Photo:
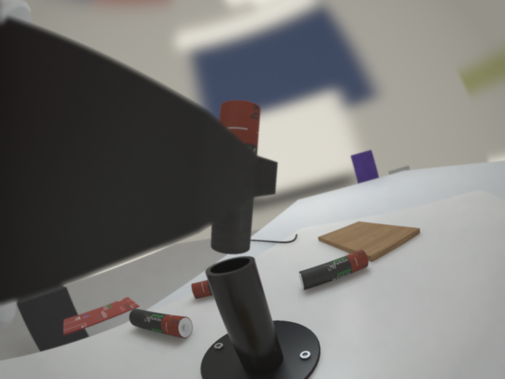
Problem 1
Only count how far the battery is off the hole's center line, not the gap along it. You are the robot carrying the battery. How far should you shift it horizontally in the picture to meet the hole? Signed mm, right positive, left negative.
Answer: -2.5 mm
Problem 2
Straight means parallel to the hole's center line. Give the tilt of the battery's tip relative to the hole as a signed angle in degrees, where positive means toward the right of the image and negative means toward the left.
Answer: -17°
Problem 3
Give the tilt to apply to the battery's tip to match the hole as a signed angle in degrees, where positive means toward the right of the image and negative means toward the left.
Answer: +17°
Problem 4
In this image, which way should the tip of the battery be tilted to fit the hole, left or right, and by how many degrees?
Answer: Right, 17 degrees
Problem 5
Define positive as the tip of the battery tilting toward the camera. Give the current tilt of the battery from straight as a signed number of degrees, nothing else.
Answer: -10
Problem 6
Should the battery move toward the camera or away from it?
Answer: toward
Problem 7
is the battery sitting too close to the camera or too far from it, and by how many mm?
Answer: too far from the camera, 2.7 mm
